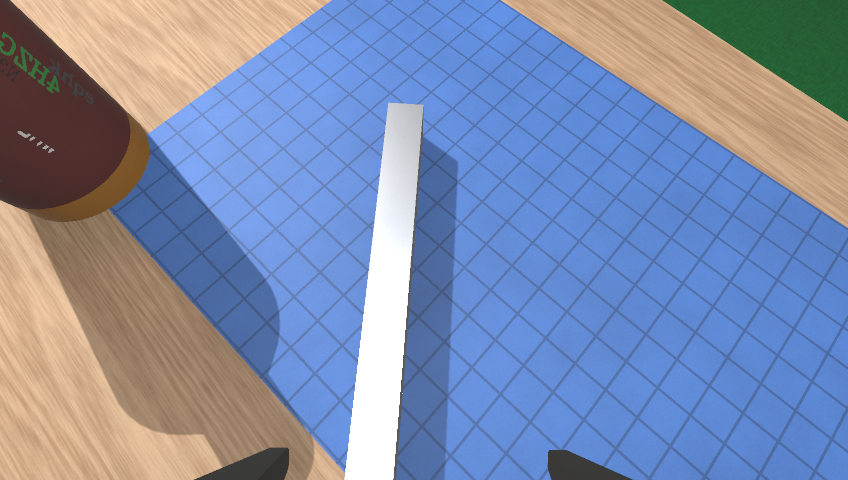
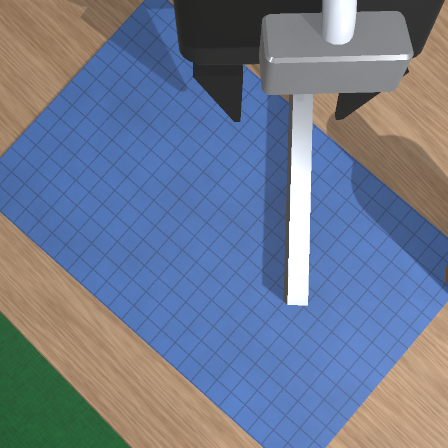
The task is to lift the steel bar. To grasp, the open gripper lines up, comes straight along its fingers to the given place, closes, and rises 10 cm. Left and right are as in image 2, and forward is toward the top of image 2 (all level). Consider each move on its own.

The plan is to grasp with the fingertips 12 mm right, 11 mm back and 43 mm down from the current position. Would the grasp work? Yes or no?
Yes

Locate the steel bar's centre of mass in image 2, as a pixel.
(298, 164)

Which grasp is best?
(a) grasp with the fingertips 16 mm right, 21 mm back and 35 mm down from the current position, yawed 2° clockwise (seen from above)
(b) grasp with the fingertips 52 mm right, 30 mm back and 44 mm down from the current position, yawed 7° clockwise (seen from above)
(a)
